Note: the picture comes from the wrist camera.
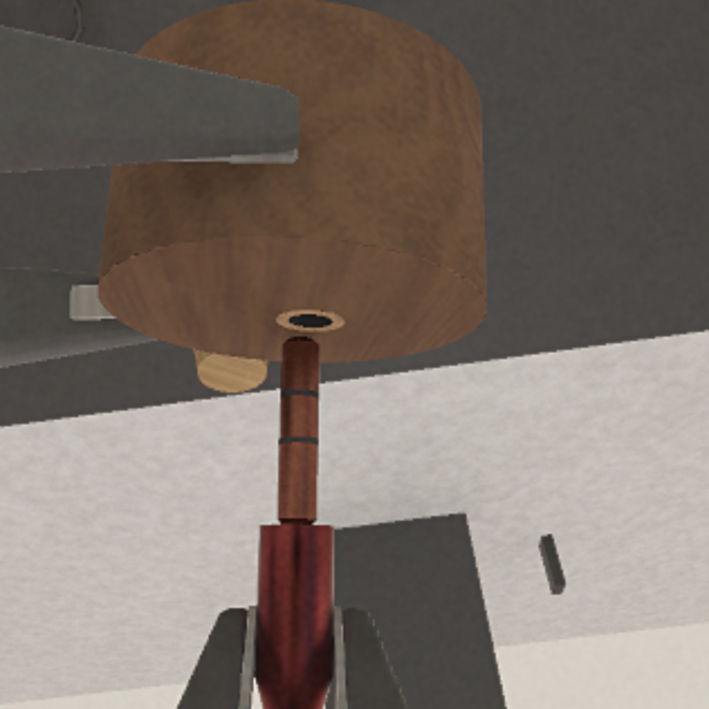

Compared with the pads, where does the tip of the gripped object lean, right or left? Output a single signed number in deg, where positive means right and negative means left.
0.0

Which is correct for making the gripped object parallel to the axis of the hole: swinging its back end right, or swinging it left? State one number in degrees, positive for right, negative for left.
-1.2

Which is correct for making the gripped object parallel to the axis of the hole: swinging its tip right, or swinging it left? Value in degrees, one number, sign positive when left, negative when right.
-1.2

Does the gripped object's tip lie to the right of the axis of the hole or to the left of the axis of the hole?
Left

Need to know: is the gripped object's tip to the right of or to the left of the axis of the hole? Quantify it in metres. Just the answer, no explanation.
Left, 0.0014 m

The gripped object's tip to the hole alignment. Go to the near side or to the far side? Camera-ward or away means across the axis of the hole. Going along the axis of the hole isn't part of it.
Near side

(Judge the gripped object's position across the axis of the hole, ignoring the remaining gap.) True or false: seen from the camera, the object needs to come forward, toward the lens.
True
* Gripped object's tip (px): [300, 340]
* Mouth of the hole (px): [310, 321]
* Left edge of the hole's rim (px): [287, 320]
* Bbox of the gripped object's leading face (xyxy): [287, 336, 314, 344]
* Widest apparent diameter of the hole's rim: 45 px
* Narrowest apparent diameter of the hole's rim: 14 px
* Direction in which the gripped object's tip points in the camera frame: [0.01, -0.96, 0.27]
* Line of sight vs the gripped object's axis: 73.4°
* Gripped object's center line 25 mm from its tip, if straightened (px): [294, 493]
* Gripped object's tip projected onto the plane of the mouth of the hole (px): [300, 339]
